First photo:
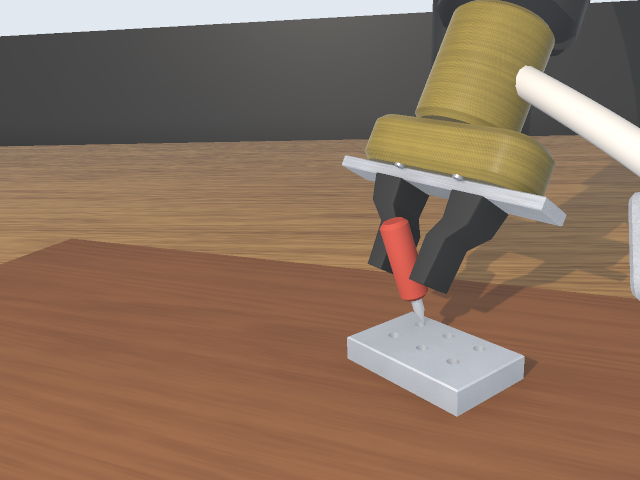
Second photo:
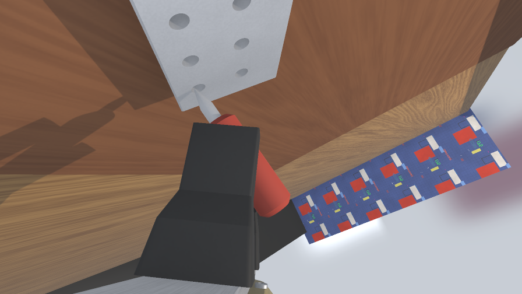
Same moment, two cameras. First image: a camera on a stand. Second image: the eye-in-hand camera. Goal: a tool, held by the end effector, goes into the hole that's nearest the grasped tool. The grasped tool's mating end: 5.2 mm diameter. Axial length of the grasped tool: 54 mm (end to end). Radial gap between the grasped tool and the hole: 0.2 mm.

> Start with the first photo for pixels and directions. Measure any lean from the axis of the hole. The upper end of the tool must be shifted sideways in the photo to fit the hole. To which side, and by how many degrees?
Right, 15°

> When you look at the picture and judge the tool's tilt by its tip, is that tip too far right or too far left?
The tip is too far right.

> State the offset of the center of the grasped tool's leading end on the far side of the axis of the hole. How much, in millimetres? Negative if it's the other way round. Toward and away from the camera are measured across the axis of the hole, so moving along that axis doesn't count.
0.7

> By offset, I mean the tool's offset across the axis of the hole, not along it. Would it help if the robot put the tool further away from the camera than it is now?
No

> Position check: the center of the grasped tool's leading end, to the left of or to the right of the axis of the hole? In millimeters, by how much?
right, 1.4 mm
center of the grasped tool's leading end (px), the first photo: (423, 323)
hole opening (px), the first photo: (420, 324)
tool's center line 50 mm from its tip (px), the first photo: (395, 229)
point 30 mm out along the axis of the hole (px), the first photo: (420, 266)
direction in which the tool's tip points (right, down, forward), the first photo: [0.31, 0.91, 0.27]
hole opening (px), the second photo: (198, 88)
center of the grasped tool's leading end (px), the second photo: (194, 89)
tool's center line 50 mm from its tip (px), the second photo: (271, 199)
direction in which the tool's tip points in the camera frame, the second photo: [-0.57, -0.82, 0.04]
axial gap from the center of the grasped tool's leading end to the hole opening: 0.3 mm
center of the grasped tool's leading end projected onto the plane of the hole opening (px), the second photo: (194, 89)
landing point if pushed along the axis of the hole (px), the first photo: (423, 323)

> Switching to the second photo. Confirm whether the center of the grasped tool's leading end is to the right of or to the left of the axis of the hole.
left

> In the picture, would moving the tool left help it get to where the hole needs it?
No
